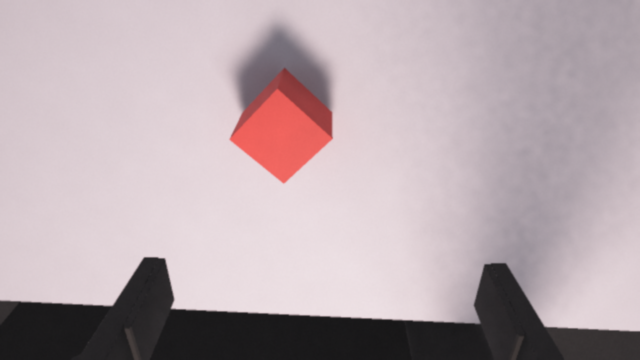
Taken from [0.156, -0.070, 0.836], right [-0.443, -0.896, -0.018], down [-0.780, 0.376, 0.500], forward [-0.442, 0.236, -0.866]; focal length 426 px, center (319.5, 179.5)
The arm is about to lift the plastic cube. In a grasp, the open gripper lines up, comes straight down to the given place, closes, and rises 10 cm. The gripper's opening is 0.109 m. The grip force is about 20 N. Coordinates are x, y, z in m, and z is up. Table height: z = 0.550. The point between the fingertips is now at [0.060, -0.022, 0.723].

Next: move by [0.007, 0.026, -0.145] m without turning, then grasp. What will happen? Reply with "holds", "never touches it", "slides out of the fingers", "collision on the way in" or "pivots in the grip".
holds

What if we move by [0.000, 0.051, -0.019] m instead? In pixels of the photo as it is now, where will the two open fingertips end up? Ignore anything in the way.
[86, 285] and [344, 290]

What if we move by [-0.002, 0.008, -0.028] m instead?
[180, 241] and [441, 245]

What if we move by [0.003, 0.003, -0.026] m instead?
[182, 231] and [450, 236]

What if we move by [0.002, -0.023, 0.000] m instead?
[221, 252] and [544, 257]
